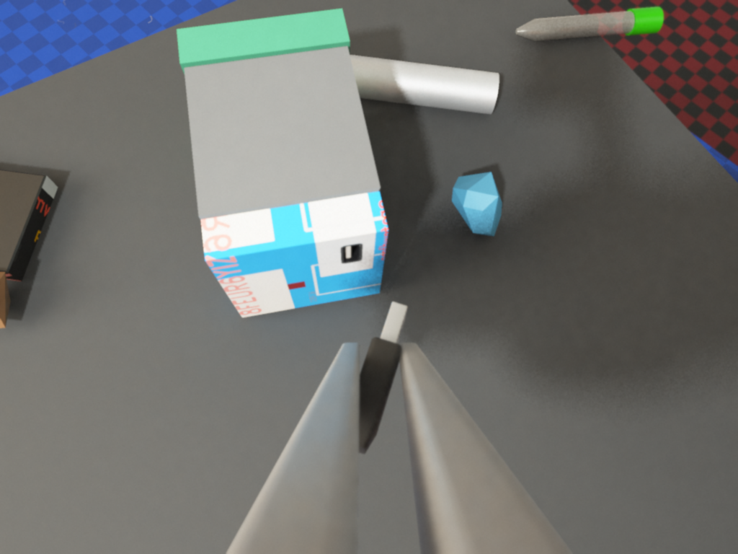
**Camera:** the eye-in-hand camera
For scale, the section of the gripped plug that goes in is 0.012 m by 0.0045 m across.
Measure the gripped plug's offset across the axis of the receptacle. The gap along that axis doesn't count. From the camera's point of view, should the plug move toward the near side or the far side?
Toward the far side.

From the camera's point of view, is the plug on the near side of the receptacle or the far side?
The near side.

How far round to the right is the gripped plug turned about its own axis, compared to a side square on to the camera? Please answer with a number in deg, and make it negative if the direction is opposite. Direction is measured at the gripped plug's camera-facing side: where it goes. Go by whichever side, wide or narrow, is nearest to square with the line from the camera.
-3.1

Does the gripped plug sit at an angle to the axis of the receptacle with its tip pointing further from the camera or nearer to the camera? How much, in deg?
7.4 degrees further

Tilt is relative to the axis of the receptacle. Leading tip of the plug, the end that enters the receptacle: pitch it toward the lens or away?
Toward the lens

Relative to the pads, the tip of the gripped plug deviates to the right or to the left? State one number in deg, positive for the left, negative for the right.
-18.2

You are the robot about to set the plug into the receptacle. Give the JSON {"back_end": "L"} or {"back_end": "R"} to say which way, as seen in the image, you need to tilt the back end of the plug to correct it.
{"back_end": "R"}

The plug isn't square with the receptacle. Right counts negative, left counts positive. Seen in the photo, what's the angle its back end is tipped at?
28.7°

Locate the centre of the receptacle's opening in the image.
(351, 253)

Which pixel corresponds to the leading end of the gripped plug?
(398, 311)

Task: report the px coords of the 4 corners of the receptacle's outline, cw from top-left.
(343, 247), (360, 244), (359, 260), (343, 262)

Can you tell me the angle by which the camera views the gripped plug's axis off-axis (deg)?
68.8

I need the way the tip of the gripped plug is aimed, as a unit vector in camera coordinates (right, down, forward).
[0.31, -0.86, 0.41]

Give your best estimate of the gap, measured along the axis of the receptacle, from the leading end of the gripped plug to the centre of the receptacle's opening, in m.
0.0241

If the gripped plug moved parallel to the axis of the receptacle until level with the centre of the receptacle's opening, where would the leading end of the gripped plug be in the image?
(381, 235)
